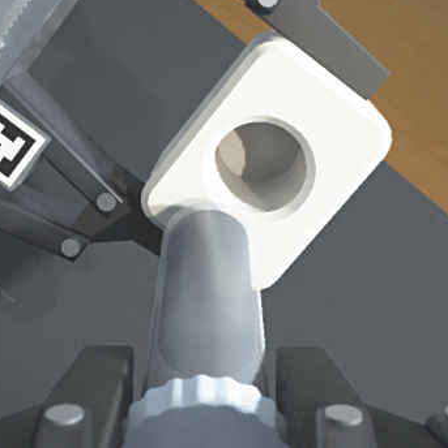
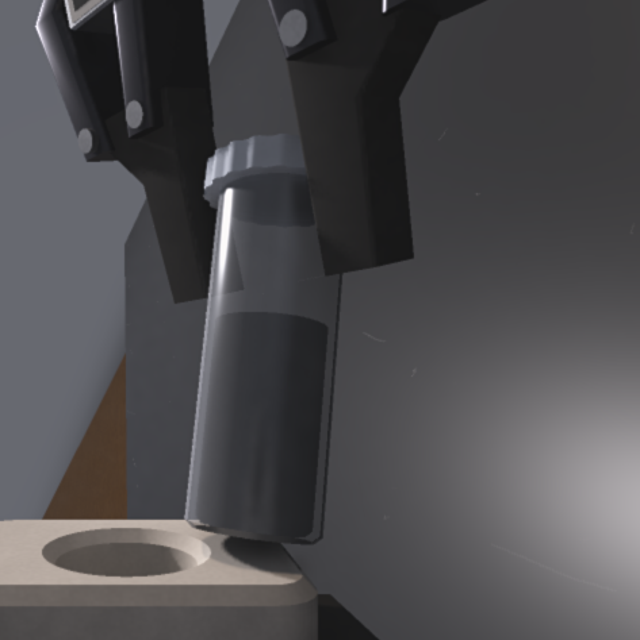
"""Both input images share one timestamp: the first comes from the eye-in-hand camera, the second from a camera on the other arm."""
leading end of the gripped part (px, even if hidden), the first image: (209, 239)
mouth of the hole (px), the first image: (258, 170)
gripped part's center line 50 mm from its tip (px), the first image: (205, 419)
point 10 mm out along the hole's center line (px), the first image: (258, 184)
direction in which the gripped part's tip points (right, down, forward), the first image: [0.00, -0.37, 0.93]
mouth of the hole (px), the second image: (126, 549)
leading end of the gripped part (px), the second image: (251, 534)
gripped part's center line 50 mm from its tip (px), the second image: (280, 223)
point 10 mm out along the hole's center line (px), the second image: (126, 483)
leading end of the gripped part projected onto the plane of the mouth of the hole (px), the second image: (251, 547)
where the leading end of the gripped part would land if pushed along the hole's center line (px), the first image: (209, 235)

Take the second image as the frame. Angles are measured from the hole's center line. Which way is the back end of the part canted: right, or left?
It's canted right.

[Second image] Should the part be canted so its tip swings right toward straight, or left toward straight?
Right

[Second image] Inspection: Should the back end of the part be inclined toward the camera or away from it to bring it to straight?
The back end should be inclined 10° toward the camera.

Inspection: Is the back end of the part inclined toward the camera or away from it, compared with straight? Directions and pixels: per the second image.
The back end is inclined 10° away from the camera.

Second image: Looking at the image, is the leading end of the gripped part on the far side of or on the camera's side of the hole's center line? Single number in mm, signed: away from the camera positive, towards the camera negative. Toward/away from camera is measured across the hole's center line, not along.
3

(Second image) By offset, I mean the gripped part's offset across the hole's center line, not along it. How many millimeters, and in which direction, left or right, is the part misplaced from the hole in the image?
19 mm, right

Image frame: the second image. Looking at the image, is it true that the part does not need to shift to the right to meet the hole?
Yes

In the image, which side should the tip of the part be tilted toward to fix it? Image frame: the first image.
Right
